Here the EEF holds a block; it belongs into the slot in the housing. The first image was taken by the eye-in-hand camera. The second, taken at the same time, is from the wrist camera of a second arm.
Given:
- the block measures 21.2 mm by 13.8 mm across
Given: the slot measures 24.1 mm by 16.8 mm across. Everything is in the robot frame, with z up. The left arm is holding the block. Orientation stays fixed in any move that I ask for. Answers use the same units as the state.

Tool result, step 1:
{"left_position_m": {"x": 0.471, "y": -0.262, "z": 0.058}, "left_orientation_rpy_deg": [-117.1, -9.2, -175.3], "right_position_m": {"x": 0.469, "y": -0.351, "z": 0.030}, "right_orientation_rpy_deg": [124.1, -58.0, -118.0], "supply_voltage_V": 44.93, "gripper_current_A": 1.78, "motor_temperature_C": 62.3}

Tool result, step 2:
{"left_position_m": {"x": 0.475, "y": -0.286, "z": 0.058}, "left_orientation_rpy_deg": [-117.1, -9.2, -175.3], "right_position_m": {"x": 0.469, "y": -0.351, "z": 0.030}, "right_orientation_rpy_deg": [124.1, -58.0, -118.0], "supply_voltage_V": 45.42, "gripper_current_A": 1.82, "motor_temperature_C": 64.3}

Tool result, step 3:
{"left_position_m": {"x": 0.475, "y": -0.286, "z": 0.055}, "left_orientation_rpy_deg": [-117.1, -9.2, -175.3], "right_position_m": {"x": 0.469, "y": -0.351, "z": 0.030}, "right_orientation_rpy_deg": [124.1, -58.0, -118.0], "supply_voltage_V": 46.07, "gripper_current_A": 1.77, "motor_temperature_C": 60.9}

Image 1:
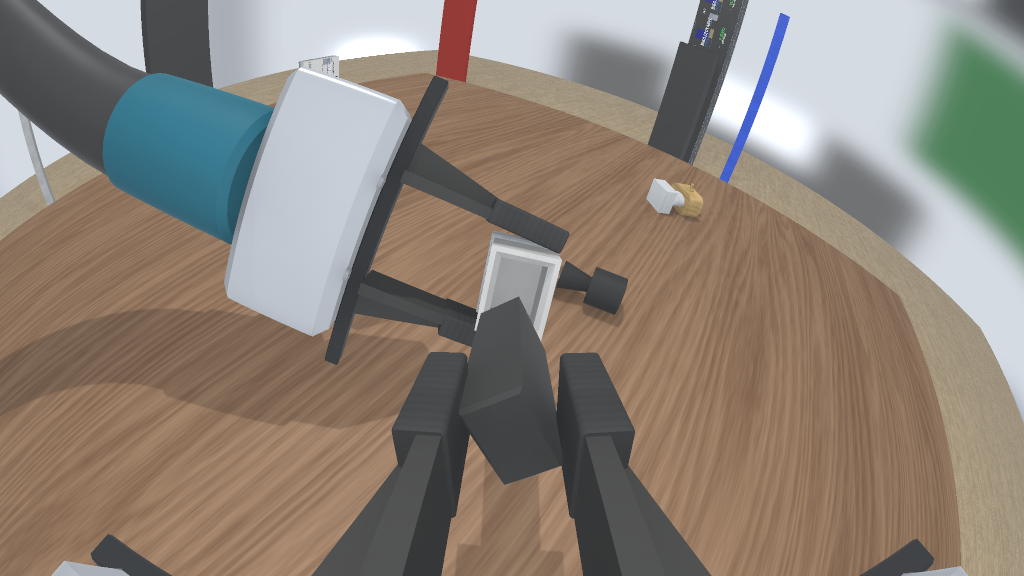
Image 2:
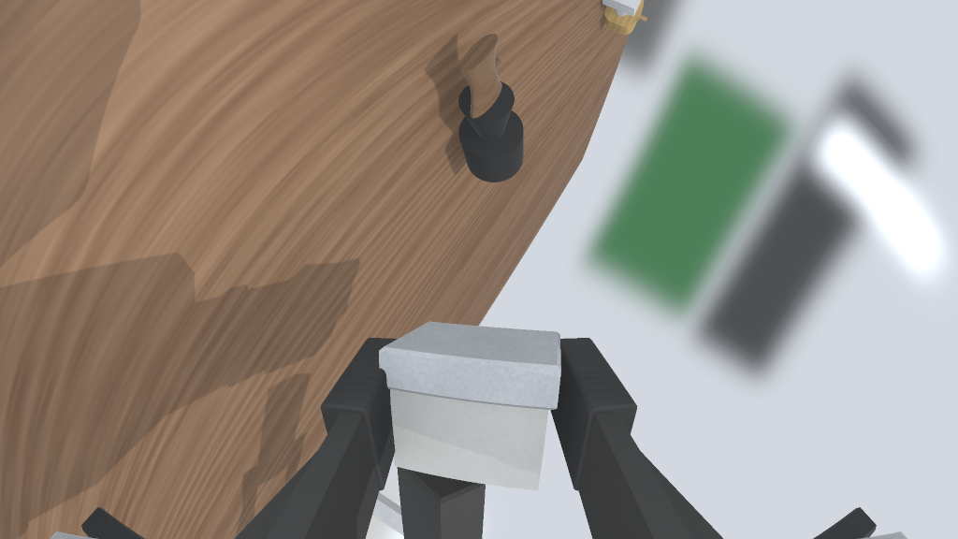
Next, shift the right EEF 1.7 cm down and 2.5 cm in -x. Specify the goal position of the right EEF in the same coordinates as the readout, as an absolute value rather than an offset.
{"x": 0.444, "y": -0.351, "z": 0.013}
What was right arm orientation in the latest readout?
[124.1, -58.0, -118.0]
